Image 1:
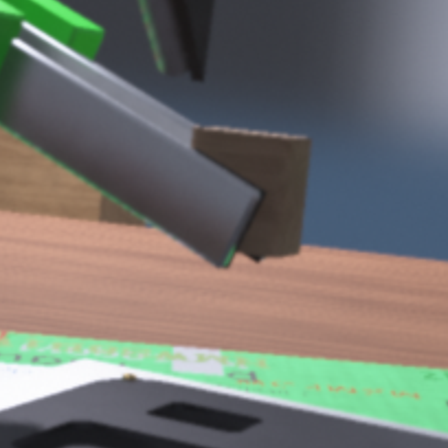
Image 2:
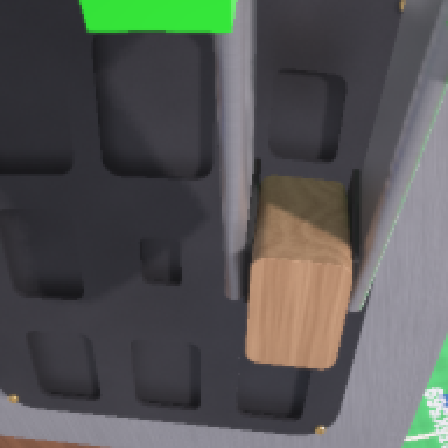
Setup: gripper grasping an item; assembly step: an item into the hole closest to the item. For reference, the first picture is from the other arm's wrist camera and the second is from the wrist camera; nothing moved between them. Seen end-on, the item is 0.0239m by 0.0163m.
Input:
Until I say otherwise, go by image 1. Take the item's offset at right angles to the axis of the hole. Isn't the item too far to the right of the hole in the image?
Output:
Yes

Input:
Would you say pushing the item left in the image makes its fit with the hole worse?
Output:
No

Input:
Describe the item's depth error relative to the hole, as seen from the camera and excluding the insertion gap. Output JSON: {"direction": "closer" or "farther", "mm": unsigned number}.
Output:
{"direction": "closer", "mm": 3.1}
